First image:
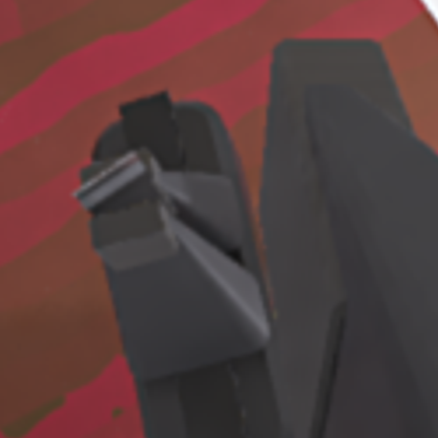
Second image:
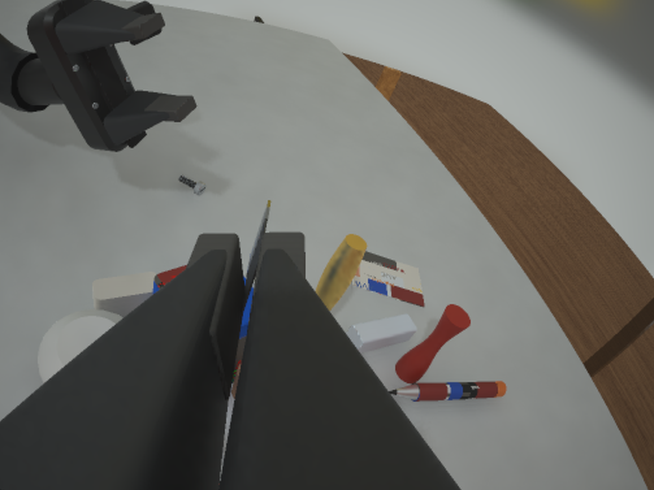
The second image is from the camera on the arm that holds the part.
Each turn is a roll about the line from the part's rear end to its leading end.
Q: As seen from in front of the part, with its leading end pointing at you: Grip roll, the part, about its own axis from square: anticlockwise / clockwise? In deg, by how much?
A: anticlockwise, 20°
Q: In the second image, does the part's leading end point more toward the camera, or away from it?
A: away
